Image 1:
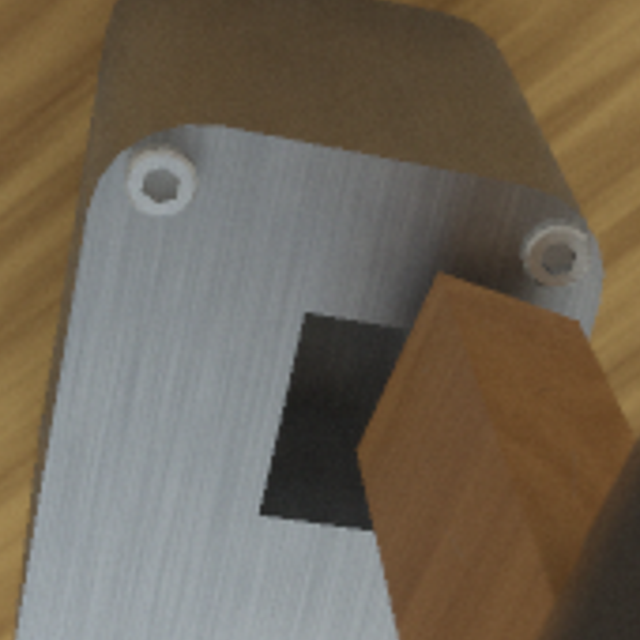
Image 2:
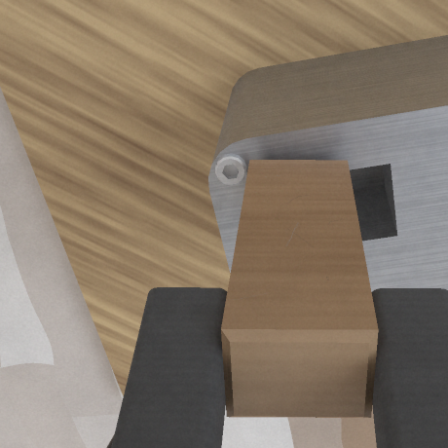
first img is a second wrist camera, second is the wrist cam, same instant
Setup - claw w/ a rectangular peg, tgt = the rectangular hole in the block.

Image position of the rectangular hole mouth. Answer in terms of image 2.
(342,208)
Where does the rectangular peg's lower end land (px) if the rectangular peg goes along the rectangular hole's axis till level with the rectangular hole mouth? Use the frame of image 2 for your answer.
(298,184)
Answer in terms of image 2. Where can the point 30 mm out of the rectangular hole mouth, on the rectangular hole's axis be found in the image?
(353,285)
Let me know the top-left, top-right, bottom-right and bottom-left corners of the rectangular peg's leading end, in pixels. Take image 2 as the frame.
(255,163), (341,163), (339,217), (257,217)
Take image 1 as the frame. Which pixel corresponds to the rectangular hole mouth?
(368,430)
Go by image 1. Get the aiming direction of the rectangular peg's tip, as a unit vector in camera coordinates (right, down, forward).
[-0.18, -0.49, 0.85]
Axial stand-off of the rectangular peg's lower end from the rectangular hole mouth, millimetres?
3 mm
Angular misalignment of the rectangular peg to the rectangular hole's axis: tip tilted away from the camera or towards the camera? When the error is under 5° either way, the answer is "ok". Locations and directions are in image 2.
ok
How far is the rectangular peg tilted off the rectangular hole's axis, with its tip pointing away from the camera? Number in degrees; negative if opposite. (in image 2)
1
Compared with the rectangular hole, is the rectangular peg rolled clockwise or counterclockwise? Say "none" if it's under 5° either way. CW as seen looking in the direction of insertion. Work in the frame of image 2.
Clockwise
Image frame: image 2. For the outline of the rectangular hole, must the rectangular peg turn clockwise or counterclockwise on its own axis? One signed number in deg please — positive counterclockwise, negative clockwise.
10
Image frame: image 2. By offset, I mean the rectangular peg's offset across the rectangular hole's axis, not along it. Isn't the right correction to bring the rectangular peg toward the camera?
No
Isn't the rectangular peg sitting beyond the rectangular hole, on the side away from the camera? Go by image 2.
No
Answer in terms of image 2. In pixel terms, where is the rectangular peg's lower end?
(298,191)
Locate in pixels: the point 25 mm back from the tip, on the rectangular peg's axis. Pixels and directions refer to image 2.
(298,249)
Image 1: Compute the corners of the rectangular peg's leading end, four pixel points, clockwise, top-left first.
(442,281), (560,321), (485,473), (371,438)
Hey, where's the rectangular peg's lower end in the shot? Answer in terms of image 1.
(464,380)
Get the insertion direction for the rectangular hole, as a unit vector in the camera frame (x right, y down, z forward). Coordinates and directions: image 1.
[-0.16, -0.48, 0.86]
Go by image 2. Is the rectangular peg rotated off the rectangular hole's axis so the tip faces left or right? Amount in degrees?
0°
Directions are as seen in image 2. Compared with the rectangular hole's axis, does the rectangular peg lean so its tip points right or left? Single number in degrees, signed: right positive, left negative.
0
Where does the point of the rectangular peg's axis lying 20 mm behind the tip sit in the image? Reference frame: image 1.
(503,492)
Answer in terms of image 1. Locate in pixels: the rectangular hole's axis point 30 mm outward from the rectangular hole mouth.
(402,608)
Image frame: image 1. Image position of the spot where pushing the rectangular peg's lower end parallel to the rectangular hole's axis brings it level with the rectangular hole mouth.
(460,364)
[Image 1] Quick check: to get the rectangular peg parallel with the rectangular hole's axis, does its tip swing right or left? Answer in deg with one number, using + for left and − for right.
-1
